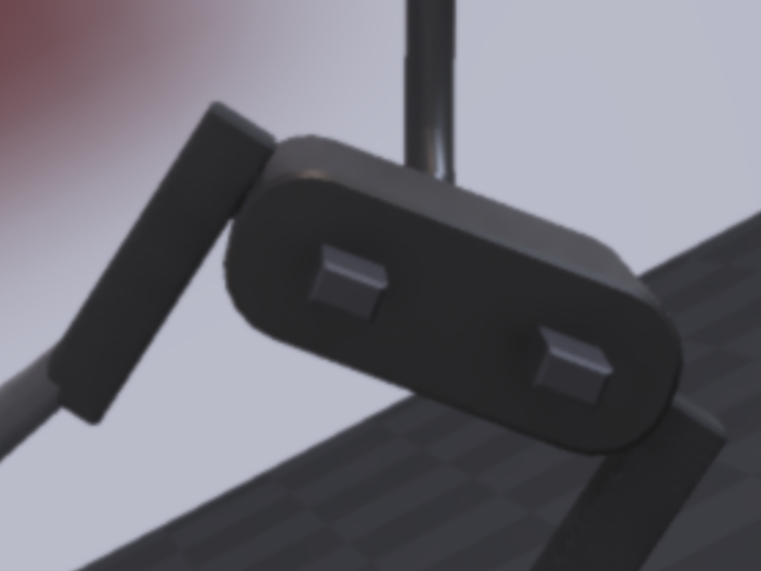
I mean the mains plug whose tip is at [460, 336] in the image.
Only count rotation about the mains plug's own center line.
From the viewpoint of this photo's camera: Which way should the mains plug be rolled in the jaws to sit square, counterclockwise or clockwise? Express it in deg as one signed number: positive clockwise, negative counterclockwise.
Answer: 11.8

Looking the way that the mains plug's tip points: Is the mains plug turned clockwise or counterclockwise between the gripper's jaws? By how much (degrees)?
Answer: Clockwise, 11.8°

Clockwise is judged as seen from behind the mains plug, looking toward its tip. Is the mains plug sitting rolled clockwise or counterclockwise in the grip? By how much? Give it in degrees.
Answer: Clockwise, 11.8°

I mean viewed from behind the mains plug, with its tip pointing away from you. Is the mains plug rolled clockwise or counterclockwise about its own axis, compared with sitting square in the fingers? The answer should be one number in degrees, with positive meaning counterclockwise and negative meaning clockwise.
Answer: -11.8
